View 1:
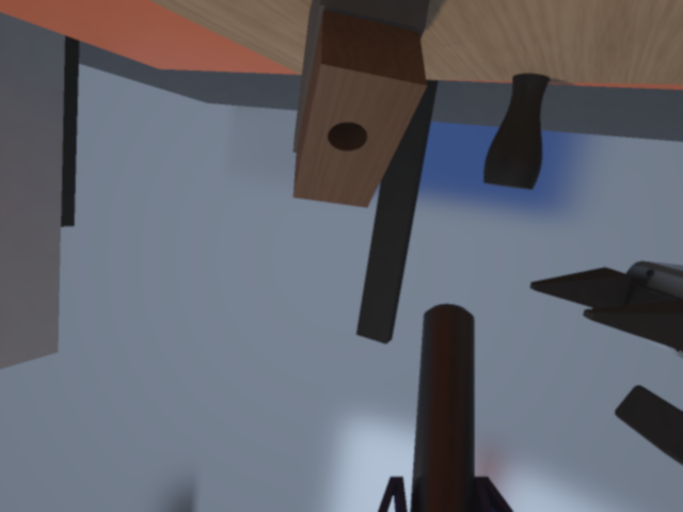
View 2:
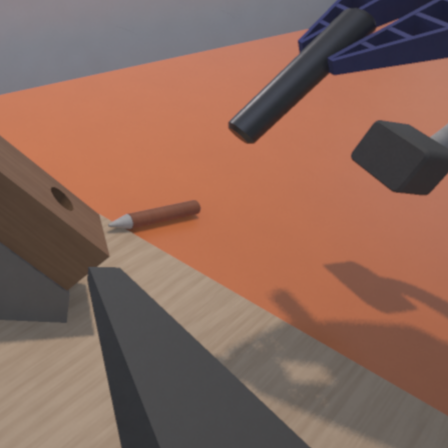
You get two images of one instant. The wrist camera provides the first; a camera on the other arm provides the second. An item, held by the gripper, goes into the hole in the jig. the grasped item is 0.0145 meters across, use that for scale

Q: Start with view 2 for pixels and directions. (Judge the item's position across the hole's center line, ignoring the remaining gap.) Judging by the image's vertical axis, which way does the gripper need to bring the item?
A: Up
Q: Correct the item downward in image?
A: No
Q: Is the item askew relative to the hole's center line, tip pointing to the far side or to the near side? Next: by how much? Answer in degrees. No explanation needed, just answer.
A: 9° to the near side
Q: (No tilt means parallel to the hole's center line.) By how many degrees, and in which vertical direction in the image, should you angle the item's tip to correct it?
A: 4° up
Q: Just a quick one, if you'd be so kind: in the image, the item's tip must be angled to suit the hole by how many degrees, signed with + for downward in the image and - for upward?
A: -4°
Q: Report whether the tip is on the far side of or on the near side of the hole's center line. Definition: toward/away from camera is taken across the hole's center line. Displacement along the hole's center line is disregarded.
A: Near side
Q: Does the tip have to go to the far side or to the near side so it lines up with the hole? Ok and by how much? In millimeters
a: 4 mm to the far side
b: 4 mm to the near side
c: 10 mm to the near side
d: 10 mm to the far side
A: d
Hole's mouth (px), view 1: (347, 137)
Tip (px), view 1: (448, 311)
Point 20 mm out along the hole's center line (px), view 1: (347, 174)
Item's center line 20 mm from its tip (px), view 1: (446, 379)
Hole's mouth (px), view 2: (62, 198)
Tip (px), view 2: (237, 135)
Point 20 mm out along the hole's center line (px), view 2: (88, 174)
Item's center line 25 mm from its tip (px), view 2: (281, 94)
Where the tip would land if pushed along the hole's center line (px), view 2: (98, 249)
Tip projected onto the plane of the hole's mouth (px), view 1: (422, 104)
